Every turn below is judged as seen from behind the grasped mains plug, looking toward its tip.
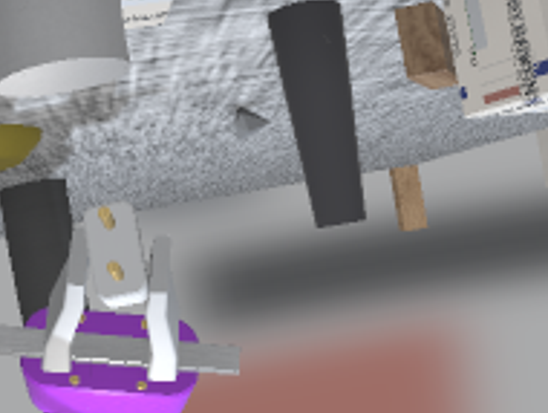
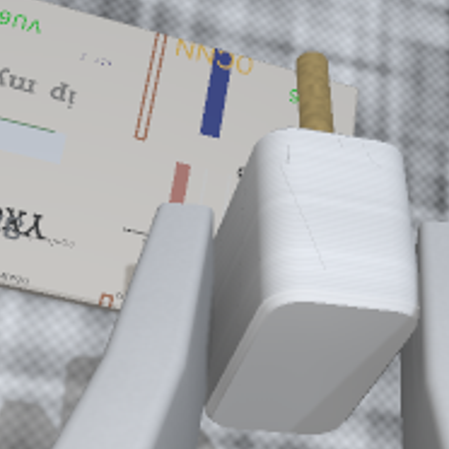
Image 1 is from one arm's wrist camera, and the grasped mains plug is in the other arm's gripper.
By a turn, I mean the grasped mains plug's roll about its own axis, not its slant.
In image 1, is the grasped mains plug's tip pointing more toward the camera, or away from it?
toward
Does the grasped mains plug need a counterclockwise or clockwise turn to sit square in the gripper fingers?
counterclockwise
